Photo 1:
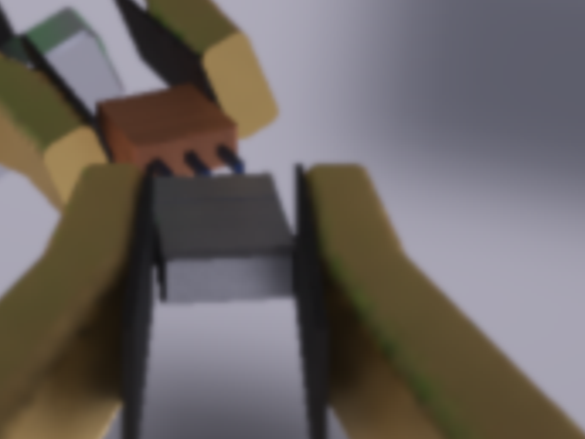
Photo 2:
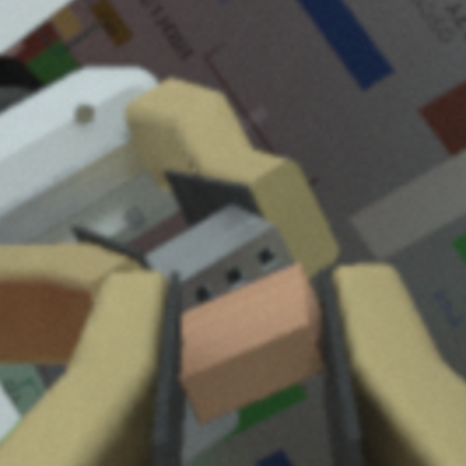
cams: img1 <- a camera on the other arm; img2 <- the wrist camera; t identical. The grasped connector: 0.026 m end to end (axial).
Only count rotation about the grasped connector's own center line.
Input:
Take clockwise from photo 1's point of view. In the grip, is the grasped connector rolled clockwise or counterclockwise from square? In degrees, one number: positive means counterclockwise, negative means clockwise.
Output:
-22

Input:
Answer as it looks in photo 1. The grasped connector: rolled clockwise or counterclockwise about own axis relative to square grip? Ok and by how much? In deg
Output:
clockwise, 22°
